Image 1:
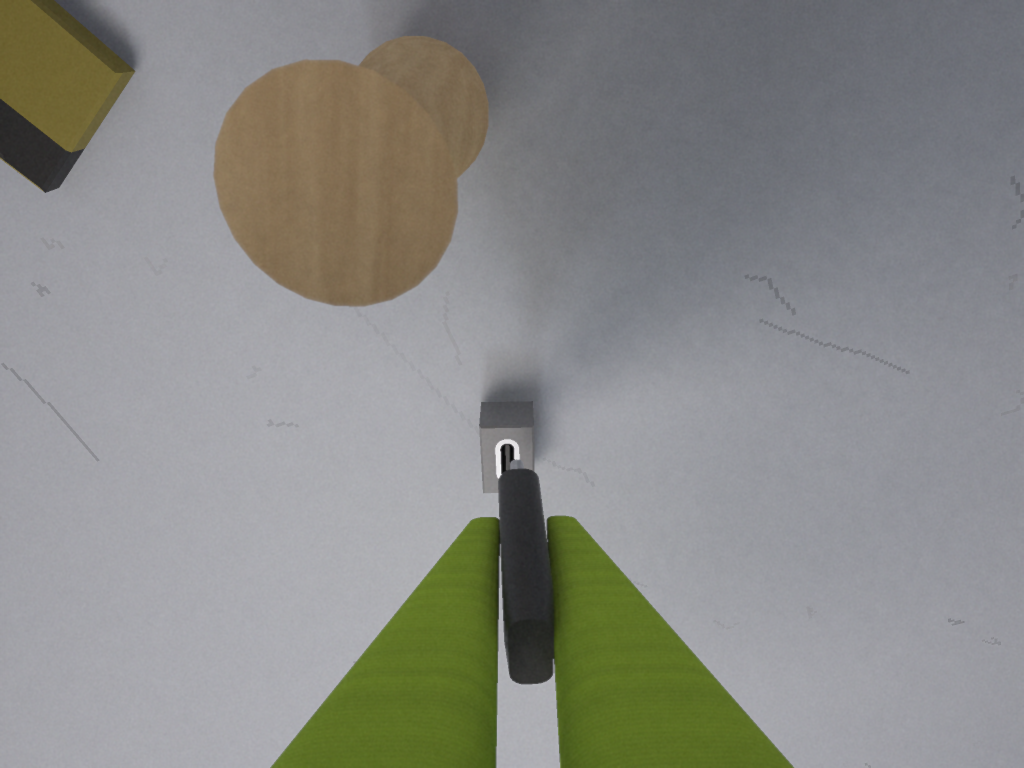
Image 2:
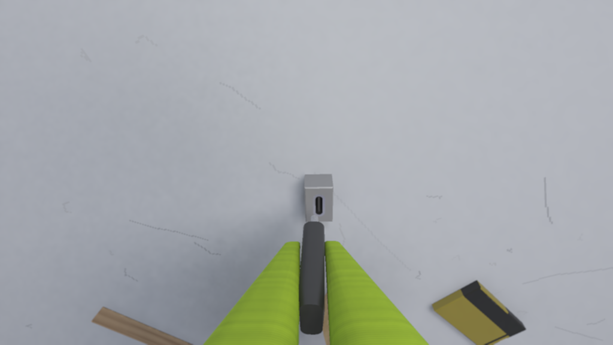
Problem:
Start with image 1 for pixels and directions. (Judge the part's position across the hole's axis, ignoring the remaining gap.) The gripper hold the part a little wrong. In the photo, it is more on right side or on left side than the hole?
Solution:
Right side
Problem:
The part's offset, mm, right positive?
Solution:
1.8 mm
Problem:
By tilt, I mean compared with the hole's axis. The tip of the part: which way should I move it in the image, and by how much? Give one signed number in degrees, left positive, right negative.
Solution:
-2°
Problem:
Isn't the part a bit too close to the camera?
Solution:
Yes
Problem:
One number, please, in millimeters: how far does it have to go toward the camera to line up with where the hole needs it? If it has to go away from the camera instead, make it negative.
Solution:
-2.1 mm
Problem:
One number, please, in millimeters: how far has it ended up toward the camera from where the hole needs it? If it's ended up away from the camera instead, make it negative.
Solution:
+2.1 mm
